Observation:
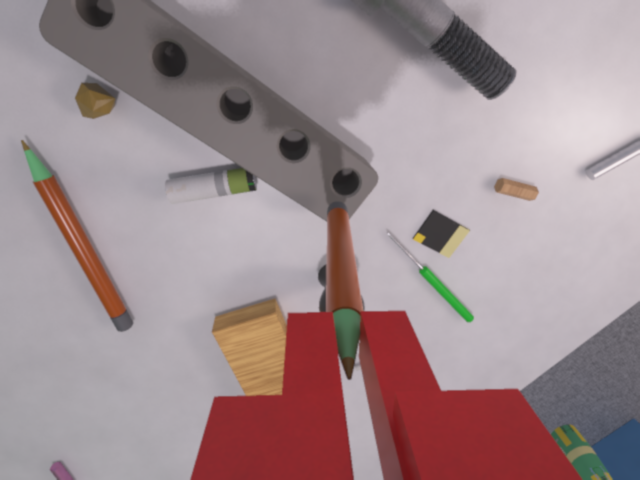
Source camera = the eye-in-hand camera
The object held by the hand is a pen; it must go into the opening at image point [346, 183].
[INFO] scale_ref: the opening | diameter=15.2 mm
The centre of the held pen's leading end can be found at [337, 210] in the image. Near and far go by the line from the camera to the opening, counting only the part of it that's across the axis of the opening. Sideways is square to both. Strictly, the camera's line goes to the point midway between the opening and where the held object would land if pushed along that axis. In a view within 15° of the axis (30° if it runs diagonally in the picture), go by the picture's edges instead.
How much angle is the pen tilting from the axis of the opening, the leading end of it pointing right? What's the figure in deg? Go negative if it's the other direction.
5
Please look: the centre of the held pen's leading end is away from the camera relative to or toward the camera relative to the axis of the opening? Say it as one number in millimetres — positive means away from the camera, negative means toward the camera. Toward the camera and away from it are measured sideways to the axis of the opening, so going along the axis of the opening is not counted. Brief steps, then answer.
Leading end at [337, 210], opening at [346, 183]
Gap along the axis ≈ 10.8 mm
Pushed straight in, it lands at [334, 203]
Its miss has a component of 13.5 px away from the camera
Scale that way ≈ 1.7 px/mm
Offset = 13.5 / 1.7 = 7.9 mm
So: 7.9
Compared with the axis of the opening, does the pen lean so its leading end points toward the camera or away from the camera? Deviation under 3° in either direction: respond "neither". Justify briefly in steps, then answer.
If it were straight, the pen would be seen about 23° from end-on
It's seen about 17° from end-on
Its tail end leans 23 - 17 = 6° toward the camera, so its leading end points away from the camera
So: away
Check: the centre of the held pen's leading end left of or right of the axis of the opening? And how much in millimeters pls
left, 10.6 mm
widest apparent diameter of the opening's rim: 28 px
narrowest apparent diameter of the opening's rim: 26 px
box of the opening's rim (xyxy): [332, 169, 359, 196]
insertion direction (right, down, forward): [-0.10, -0.43, 0.90]
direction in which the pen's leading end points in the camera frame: [0.02, -0.36, 0.93]
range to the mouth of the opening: 21.5 cm
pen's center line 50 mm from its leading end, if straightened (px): [354, 253]
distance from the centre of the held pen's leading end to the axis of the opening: 13.3 mm
